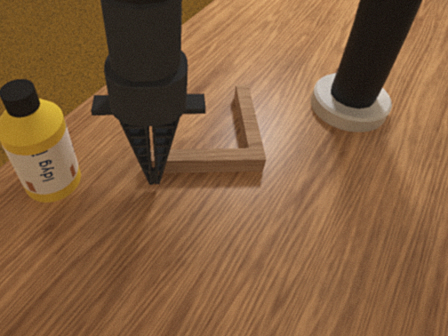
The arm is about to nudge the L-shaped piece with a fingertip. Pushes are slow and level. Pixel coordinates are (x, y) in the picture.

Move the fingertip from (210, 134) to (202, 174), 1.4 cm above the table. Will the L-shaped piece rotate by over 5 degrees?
Yes.
